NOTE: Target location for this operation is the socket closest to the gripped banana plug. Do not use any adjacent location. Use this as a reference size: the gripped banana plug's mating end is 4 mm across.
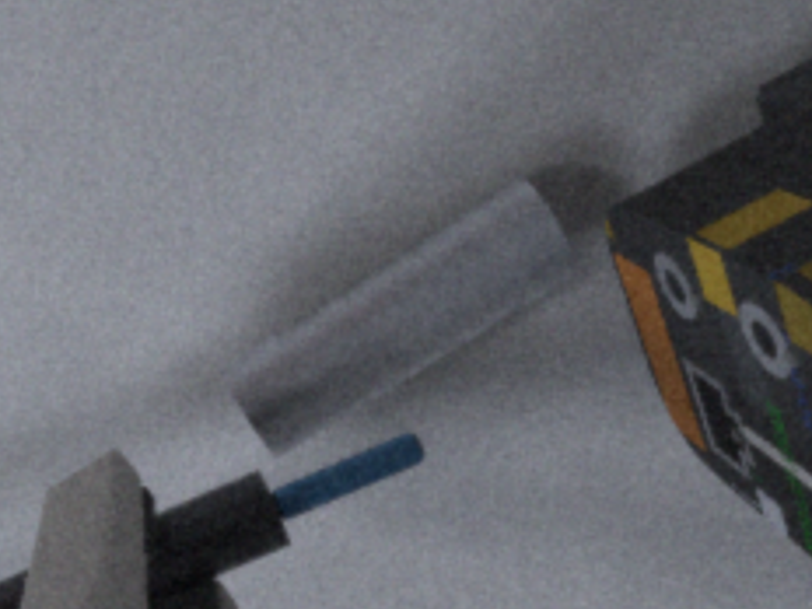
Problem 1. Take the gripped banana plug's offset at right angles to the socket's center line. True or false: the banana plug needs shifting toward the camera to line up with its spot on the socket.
False
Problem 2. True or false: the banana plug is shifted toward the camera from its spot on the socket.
True
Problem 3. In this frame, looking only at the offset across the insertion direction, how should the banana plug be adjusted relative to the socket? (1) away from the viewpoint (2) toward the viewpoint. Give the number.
1
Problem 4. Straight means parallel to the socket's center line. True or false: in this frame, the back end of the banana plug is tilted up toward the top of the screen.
True
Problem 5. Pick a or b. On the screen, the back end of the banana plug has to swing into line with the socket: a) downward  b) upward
a
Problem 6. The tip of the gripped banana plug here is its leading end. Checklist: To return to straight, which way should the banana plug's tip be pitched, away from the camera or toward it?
The tip should be pitched 6° toward the camera.
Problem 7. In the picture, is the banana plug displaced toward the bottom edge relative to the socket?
Yes
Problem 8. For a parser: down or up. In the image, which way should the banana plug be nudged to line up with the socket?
up
